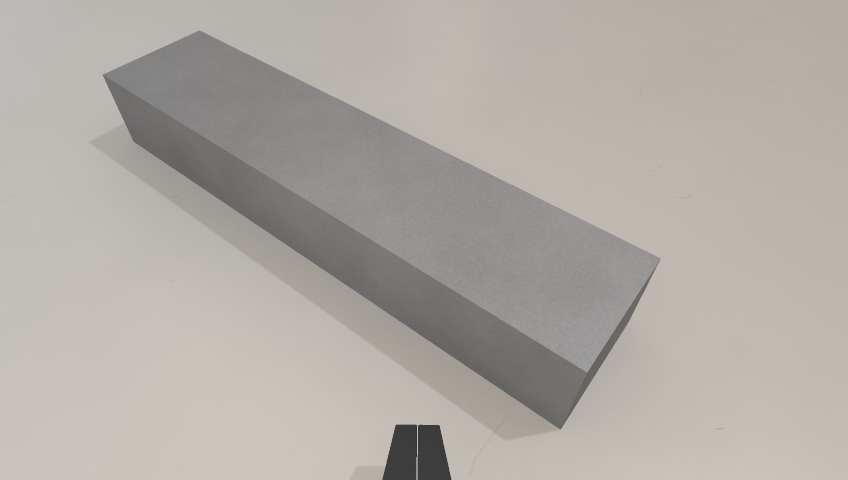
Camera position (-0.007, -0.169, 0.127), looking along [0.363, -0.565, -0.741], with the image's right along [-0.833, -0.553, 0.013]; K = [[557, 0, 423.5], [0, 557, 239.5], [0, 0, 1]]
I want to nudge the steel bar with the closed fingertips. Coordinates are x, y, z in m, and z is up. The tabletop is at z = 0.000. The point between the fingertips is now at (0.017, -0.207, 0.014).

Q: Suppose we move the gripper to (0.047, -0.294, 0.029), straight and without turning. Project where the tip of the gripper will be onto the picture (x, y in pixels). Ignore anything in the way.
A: (498, 127)

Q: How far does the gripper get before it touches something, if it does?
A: About 0.027 m

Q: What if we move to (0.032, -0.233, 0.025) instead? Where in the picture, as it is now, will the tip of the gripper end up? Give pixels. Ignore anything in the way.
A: (426, 297)
